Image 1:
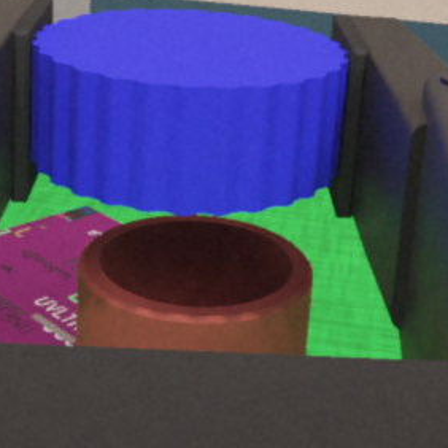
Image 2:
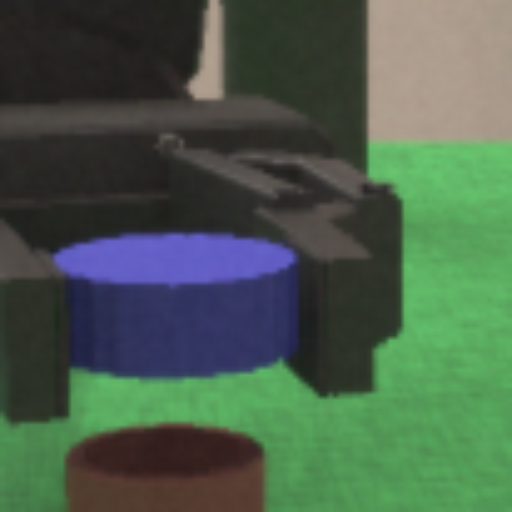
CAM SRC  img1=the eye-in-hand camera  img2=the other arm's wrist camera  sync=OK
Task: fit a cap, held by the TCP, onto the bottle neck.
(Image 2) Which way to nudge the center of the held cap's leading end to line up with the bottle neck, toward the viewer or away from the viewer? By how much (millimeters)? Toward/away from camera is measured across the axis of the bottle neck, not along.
toward, 2.9 mm
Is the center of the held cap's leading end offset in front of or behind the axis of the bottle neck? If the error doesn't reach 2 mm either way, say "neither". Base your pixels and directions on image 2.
behind
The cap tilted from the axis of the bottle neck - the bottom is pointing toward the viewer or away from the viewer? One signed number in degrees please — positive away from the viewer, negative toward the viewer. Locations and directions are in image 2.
0
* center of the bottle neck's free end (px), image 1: (196, 260)
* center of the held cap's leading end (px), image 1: (185, 154)
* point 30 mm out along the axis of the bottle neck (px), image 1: (211, 25)
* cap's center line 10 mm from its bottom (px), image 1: (190, 73)
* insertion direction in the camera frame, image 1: [-0.07, 0.96, 0.26]
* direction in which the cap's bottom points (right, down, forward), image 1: [-0.07, 0.96, 0.26]
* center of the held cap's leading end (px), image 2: (175, 348)
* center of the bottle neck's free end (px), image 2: (165, 450)
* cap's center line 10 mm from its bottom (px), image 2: (174, 281)
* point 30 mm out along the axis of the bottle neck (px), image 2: (163, 251)
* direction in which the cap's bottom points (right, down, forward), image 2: [-0.01, 0.98, 0.18]
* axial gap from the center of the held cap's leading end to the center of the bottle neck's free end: 14.8 mm
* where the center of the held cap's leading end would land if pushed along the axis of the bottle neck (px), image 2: (176, 444)
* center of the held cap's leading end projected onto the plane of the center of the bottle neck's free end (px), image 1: (179, 268)
